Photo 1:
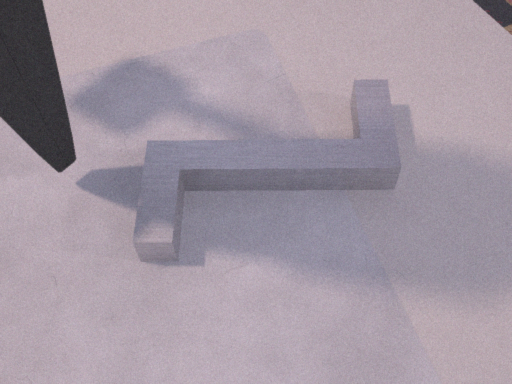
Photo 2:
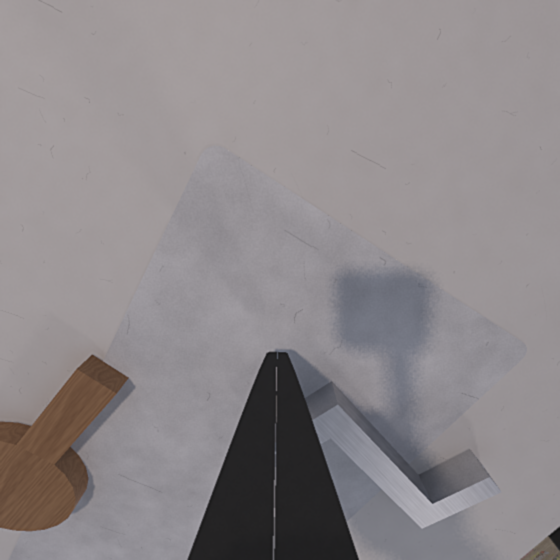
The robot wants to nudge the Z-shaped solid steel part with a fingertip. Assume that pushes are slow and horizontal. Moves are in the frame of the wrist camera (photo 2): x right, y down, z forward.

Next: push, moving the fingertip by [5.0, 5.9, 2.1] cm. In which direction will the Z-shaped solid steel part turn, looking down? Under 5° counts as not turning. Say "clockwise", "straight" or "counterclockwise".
straight
